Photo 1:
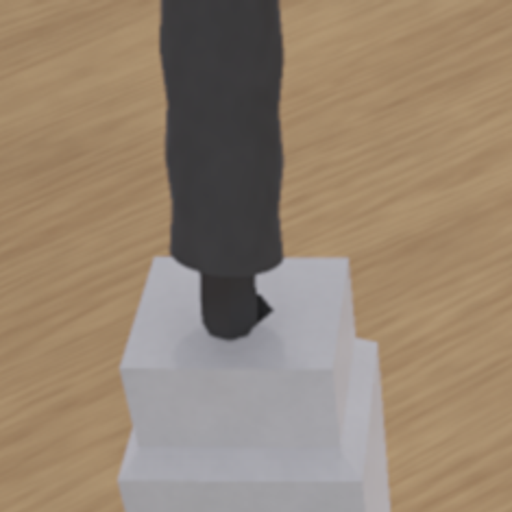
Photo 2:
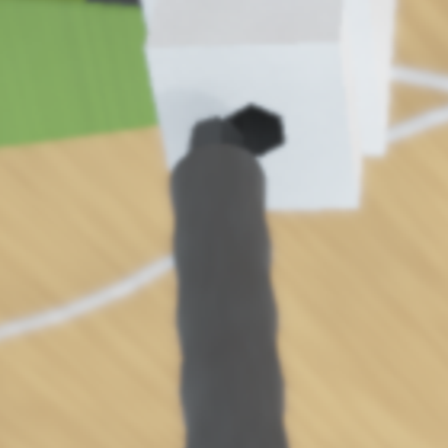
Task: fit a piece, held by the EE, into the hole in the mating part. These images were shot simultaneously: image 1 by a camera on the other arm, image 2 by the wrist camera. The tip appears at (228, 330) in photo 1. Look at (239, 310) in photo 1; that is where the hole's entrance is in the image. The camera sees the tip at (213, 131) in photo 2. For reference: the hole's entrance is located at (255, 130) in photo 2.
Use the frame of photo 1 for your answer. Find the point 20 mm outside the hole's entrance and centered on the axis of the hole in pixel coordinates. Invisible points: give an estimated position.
(195, 28)

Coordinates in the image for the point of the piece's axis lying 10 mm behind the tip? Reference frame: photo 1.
(225, 190)

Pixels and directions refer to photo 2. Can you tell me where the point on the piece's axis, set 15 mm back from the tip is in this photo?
(224, 278)

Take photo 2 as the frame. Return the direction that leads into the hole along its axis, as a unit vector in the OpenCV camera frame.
[-0.01, -0.75, 0.67]

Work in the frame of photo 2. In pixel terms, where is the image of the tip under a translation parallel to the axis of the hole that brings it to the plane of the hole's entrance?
(214, 128)

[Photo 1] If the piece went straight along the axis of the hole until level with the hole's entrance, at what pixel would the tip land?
(229, 335)

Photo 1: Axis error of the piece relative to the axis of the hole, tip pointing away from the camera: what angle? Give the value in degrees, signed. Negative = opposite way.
-6.0

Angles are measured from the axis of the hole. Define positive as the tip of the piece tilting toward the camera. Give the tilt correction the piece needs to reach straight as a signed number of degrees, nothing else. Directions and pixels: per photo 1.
-6.0

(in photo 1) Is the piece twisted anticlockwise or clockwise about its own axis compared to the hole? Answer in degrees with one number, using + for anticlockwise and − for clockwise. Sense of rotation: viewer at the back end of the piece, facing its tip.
-18.3

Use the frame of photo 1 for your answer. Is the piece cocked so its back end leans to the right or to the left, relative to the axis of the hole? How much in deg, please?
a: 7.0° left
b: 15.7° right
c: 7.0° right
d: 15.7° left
c

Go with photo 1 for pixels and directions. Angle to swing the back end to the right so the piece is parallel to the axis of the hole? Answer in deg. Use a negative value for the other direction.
-7.0

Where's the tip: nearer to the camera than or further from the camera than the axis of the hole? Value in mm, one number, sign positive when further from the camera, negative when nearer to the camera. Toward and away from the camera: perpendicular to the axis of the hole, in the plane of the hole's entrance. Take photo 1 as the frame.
-2.8

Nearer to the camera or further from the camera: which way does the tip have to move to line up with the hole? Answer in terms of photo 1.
Further
